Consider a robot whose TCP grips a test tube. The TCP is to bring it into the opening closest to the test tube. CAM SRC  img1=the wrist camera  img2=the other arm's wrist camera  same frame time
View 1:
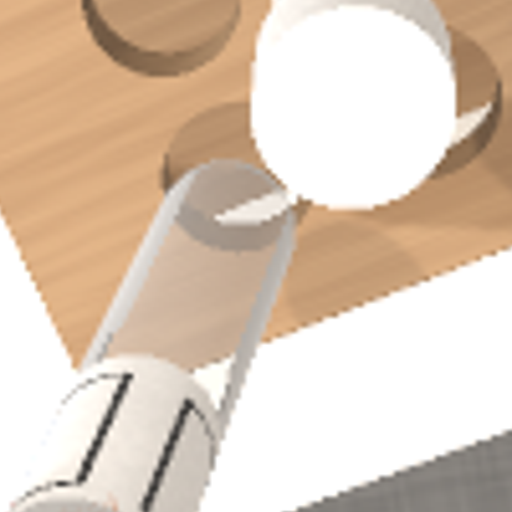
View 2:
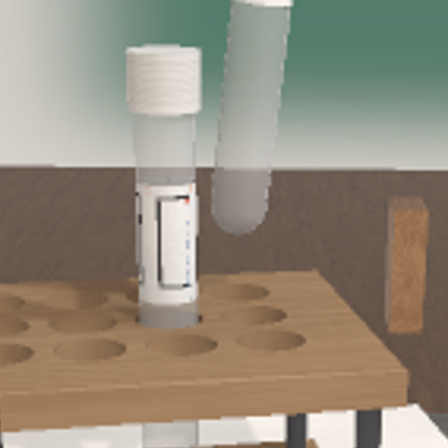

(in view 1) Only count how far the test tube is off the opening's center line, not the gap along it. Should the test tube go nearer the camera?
No
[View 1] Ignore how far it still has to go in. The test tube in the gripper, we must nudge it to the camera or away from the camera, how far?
Away from the camera, 1.9 mm.
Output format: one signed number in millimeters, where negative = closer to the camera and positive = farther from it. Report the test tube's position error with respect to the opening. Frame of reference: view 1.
-1.9
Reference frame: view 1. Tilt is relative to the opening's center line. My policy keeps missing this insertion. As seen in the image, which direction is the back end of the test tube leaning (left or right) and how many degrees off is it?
Left, 7 degrees
